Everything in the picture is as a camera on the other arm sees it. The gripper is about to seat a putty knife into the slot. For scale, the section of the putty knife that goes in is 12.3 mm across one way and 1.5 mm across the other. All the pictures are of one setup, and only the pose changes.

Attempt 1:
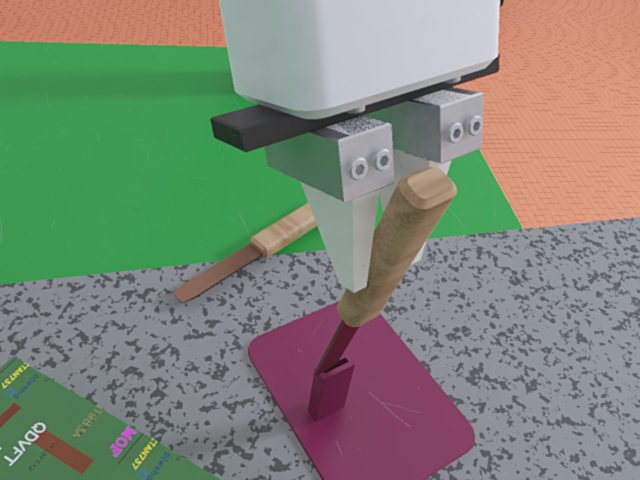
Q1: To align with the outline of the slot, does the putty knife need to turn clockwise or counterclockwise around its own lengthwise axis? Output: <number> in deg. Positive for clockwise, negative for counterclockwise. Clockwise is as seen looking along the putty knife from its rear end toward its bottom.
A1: 3
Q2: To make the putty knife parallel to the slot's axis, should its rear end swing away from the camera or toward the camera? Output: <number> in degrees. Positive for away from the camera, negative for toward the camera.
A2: 9
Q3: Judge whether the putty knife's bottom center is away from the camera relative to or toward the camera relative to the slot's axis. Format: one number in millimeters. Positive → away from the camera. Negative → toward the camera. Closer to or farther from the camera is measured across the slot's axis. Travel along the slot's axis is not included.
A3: -5.1
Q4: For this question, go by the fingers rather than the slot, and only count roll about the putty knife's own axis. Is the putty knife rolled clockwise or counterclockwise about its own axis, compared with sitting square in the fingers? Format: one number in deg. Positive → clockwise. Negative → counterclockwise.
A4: 0
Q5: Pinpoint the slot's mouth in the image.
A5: (335, 365)
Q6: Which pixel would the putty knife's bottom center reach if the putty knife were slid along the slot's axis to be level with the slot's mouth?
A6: (323, 372)
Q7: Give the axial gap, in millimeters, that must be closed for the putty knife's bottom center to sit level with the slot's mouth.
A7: 1.2 mm

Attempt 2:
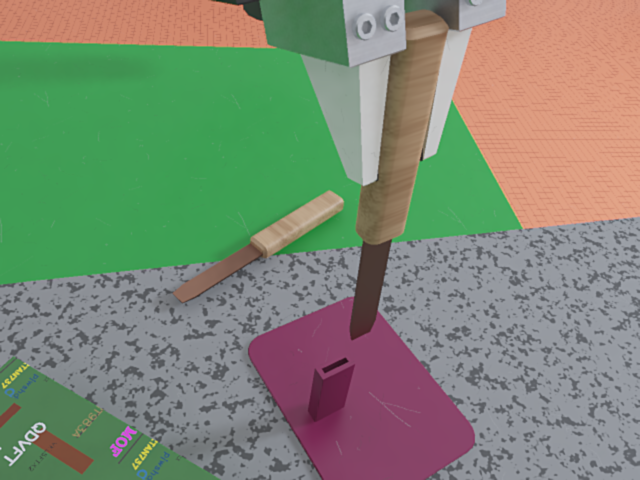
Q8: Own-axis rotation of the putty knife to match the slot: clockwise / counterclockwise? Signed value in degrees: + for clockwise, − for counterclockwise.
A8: -1
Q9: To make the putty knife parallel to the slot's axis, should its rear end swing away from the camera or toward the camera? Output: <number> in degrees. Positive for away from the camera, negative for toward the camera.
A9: 1
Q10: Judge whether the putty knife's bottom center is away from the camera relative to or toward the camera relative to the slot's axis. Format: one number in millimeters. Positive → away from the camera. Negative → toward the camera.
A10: -4.3
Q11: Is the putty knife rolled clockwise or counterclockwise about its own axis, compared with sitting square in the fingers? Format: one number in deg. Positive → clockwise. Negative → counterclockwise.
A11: 4
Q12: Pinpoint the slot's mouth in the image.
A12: (335, 365)
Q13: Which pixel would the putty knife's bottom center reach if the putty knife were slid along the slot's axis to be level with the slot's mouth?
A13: (350, 377)
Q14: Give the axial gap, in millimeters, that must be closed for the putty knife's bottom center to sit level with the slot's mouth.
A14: 33.0 mm
